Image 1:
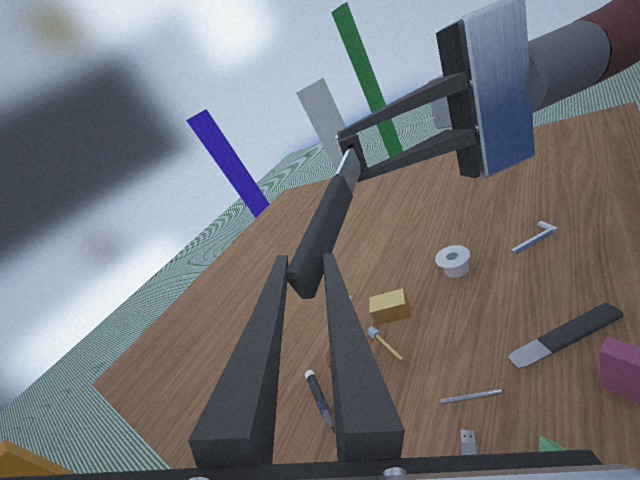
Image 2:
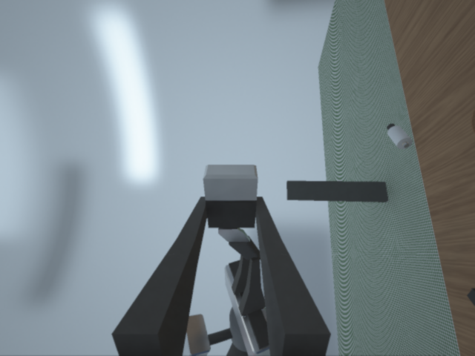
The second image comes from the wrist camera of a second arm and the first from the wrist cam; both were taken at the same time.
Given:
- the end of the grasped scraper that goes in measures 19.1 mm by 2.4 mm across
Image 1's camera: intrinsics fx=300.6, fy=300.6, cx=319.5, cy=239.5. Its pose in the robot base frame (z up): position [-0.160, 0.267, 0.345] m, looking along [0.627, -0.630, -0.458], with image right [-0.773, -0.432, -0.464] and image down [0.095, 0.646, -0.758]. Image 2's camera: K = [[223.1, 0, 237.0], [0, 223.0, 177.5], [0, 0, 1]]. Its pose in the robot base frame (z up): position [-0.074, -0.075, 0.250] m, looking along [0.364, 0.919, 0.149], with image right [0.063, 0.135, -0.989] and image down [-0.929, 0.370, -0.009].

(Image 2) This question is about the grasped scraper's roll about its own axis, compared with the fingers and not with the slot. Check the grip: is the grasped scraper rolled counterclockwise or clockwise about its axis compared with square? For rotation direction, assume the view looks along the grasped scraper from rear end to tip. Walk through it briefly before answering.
Across its tip, its midline runs from x=218, y=228 to x=237, y=228
Square in the fingers, that would run from x=219, y=233 to x=236, y=223
So it's rolled about 28° counterclockwise
=> Counterclockwise

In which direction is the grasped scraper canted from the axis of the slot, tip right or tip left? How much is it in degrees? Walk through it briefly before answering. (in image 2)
Tip at x=227, y=228
50 mm back along its center line: x=241, y=243
If it were straight, that would be at x=229, y=269
The difference has a component of 13.8 px right
At about 1.15 px/mm, that's 13.8 / 1.15 = 12.0 mm
Its rear end leans asin(12.0 / 50) = 14° that way, so its tip points left
=> Left, 14°

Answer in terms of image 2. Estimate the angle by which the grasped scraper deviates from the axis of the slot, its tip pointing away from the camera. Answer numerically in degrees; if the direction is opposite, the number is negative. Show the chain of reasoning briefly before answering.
Tip at x=227, y=228
50 mm back along its center line: x=241, y=243
If it were straight, that would be at x=229, y=269
The difference has a component of 21.1 px farther from the camera
At about 0.99 px/mm, that's 21.1 / 0.99 = 21.3 mm
Its rear end leans asin(21.3 / 50) = 25° that way, so its tip points closer to the camera
=> -25

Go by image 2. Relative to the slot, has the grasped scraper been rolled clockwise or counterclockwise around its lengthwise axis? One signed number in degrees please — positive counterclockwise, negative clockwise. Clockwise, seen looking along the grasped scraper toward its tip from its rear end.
5

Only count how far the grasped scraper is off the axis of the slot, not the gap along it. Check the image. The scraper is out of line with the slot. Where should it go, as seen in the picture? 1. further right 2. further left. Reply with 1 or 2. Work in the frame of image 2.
1
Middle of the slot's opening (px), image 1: x=355, y=158
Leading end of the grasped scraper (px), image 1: x=356, y=156
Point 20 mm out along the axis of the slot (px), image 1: x=359, y=164
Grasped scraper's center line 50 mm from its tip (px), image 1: x=337, y=199
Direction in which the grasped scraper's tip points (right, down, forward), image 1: [0.30, -0.70, 0.65]
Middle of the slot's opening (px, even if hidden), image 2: x=231, y=220
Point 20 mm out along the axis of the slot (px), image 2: x=232, y=239
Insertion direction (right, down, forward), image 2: [0.00, -0.82, -0.57]
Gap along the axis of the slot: 7.1 mm
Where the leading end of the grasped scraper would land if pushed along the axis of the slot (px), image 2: x=227, y=221
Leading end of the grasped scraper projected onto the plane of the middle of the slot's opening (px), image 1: x=354, y=154

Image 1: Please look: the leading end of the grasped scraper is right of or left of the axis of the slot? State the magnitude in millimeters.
Left, 0.5 mm
